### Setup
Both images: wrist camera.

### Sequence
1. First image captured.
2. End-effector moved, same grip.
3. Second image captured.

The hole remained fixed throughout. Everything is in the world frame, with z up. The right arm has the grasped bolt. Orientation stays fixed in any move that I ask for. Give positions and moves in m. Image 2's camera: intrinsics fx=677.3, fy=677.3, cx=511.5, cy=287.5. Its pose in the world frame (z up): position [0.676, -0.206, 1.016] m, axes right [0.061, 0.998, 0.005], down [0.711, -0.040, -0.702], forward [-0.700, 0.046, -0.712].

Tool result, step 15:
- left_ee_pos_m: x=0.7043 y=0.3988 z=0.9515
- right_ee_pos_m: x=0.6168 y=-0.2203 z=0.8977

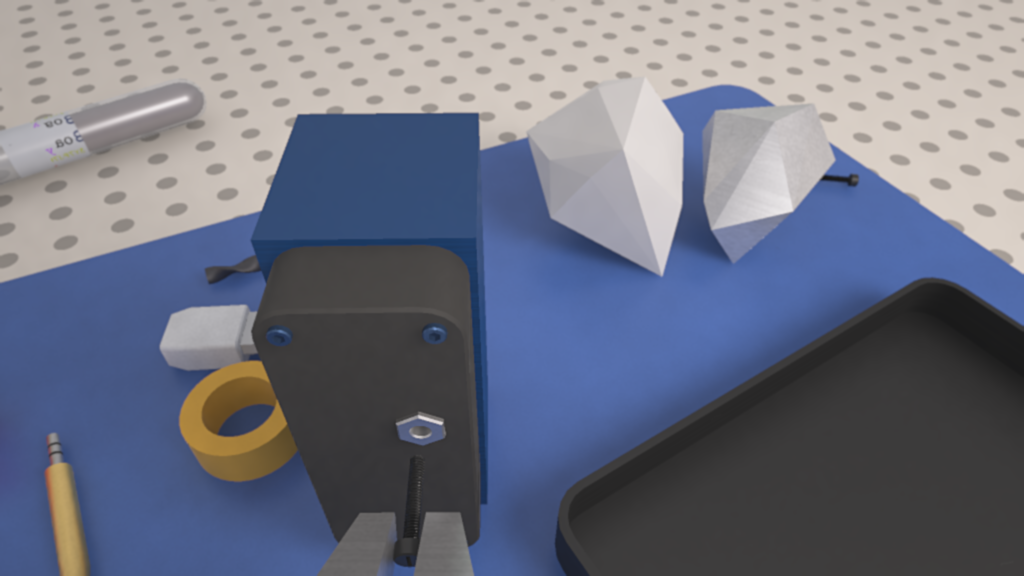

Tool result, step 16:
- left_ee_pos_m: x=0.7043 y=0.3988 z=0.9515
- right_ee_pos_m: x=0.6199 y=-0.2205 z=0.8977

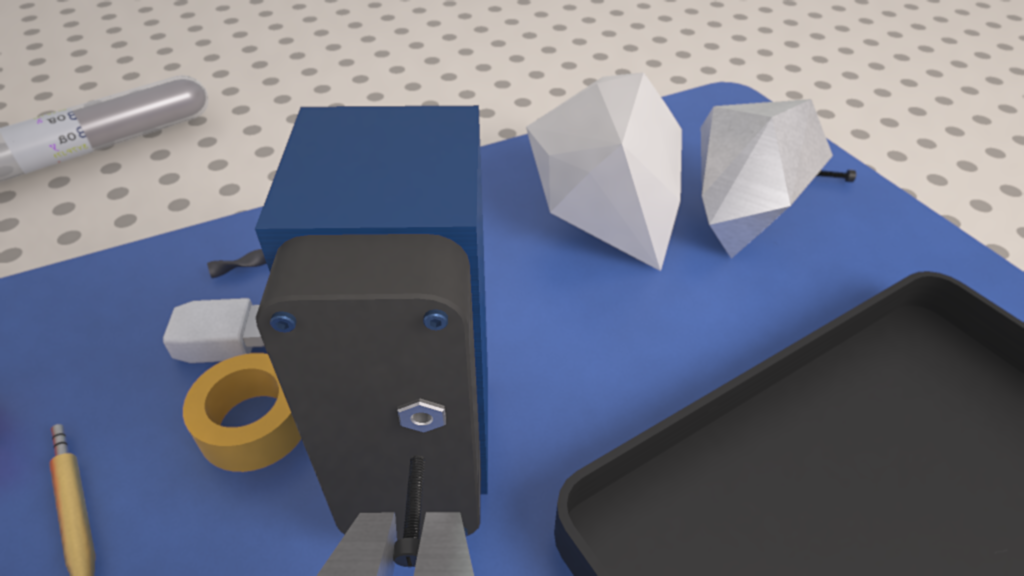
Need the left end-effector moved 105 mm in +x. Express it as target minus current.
x=0.1050 y=0.0000 z=0.0000
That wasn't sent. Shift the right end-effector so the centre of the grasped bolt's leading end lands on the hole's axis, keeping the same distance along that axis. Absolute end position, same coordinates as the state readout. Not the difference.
x=0.6199 y=-0.2204 z=0.8976
